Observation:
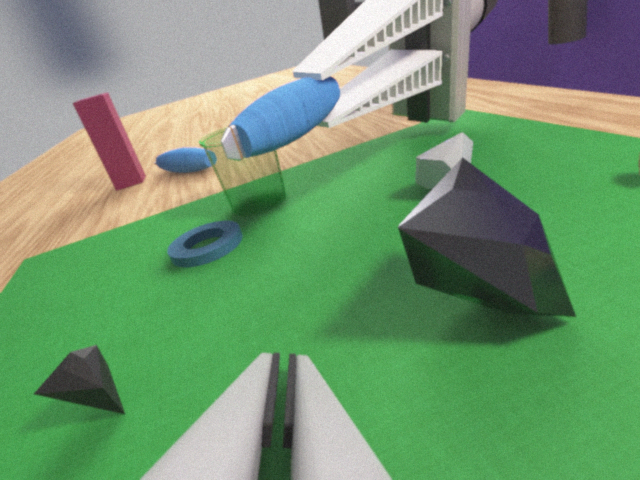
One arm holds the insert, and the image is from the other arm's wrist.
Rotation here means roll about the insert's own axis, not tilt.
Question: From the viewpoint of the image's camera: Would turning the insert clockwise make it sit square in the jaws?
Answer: yes
